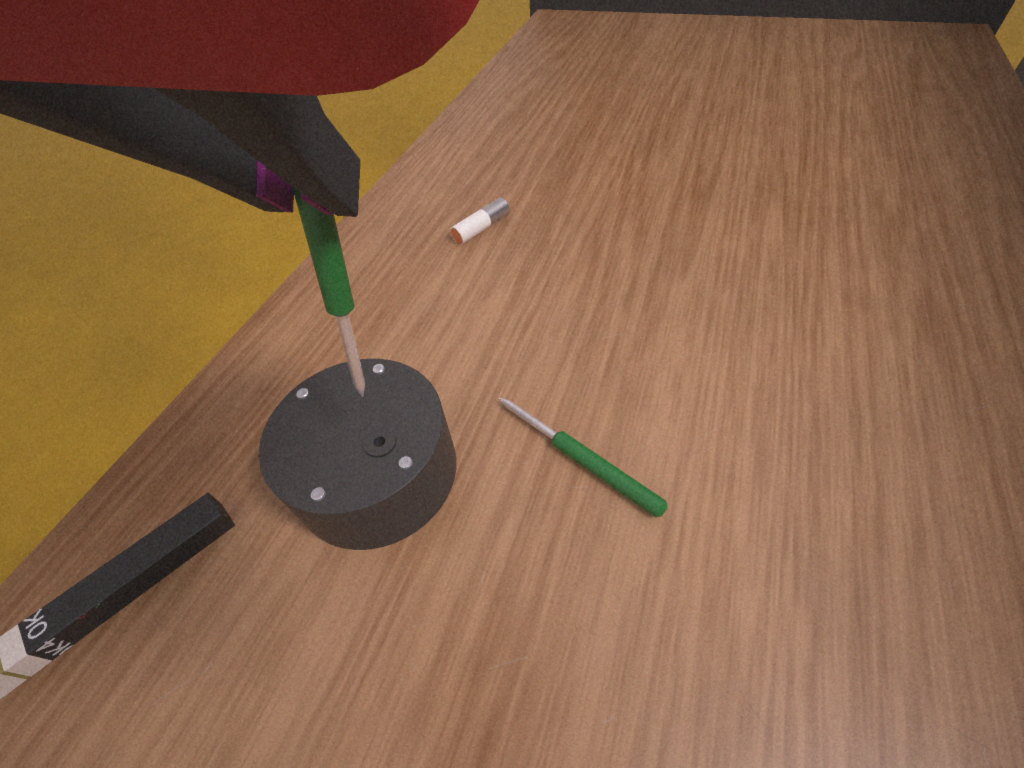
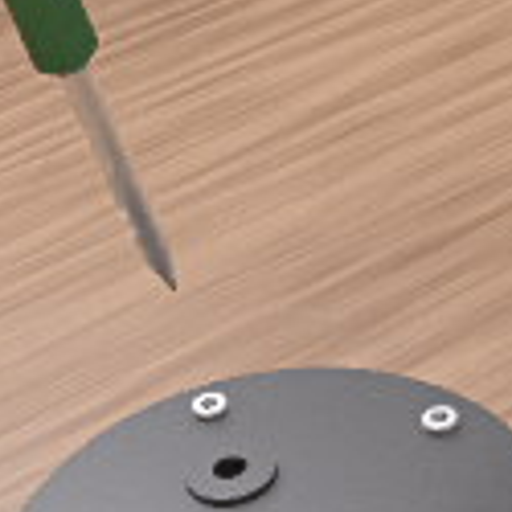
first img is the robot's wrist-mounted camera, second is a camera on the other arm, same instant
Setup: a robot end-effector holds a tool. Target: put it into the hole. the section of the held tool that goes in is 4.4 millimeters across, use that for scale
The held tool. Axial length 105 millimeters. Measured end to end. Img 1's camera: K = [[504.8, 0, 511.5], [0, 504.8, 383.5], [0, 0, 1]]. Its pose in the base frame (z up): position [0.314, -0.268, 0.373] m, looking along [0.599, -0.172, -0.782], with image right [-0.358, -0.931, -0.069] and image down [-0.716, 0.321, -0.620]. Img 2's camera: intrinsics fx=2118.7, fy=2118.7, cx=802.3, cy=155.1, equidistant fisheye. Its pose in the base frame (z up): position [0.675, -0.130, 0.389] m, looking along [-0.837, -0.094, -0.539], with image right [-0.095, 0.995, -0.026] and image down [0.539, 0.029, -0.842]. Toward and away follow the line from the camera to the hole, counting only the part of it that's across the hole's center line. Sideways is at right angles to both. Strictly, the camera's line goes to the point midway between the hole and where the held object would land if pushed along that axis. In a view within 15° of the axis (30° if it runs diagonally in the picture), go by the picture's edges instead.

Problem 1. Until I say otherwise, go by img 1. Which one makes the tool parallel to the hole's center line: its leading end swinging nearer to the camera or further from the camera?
further

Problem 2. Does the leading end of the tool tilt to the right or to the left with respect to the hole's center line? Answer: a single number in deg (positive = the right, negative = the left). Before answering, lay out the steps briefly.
Leading end at (362, 396)
50 mm back along its center line: (335, 286)
If it were straight, that would be at (314, 301)
The difference has a component of 25.0 px to the right
At about 3.23 px/mm, that's 25.0 / 3.23 = 7.7 mm
Its upper end leans asin(7.7 / 50) = 9° that way, so its leading end points to the left
=> -9
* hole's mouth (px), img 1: (379, 441)
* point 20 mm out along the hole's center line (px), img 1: (366, 415)
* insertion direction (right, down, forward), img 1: [0.07, 0.62, 0.78]
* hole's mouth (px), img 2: (230, 467)
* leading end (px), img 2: (173, 289)
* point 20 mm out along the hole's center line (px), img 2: (204, 362)
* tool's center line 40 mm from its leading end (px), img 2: (70, 63)
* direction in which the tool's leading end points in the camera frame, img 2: [0.17, 0.78, 0.61]
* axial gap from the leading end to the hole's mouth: 32.7 mm
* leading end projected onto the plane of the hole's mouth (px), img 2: (216, 464)
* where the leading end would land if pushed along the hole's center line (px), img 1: (384, 440)

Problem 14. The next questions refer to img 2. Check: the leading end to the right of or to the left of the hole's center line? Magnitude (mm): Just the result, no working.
left, 1.8 mm
